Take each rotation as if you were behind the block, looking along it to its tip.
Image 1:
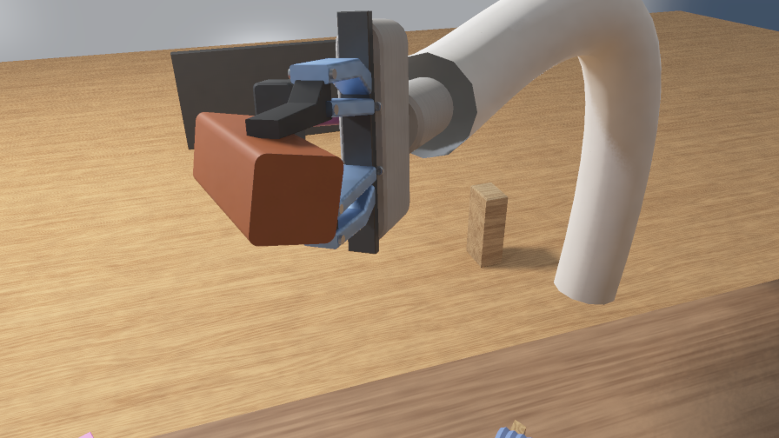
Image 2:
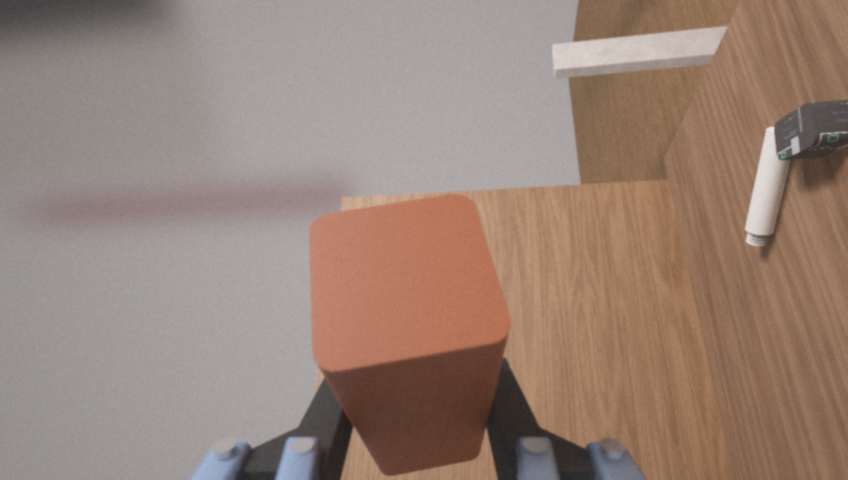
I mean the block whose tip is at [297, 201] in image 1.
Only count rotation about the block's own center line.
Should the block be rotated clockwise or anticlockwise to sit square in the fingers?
Clockwise
